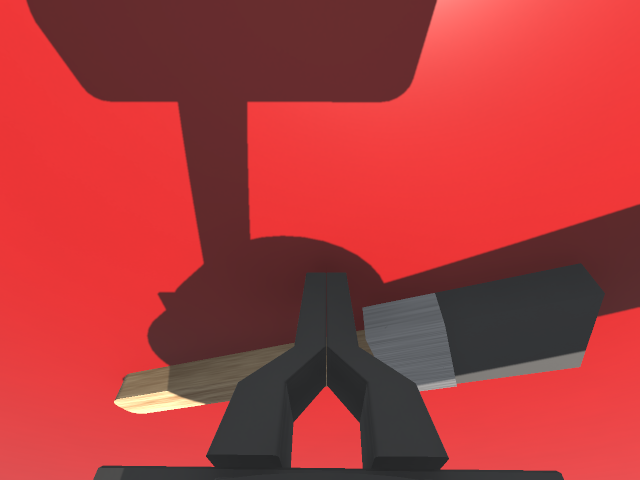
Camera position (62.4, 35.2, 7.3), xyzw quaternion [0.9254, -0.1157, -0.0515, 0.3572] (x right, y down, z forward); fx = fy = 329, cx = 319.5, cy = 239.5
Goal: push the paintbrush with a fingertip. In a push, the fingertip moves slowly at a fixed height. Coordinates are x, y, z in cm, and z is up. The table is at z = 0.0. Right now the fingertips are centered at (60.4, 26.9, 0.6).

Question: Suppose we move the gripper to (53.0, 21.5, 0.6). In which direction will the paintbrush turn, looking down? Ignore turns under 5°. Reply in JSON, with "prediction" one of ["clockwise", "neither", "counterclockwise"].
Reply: {"prediction": "counterclockwise"}
